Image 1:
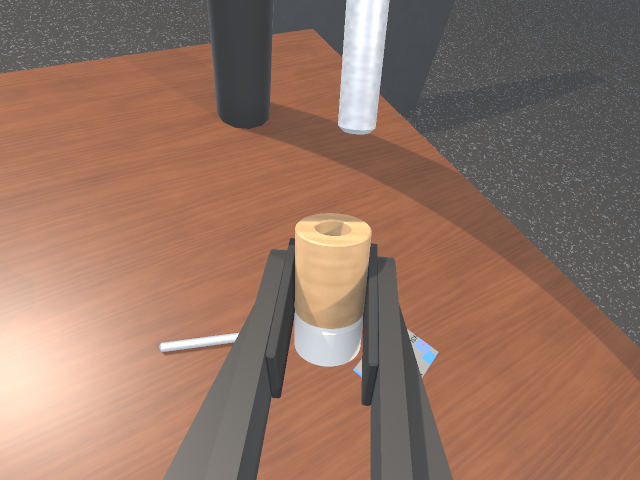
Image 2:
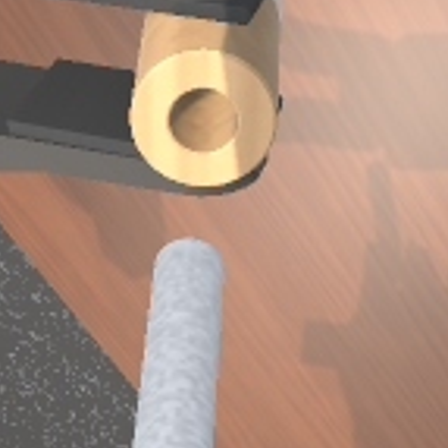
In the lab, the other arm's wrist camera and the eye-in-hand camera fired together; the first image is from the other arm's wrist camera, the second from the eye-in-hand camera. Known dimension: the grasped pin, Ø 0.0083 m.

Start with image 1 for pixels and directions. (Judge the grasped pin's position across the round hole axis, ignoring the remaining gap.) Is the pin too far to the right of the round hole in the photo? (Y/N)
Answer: Y

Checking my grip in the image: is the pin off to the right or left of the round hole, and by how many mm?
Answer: Right, 3.9 mm
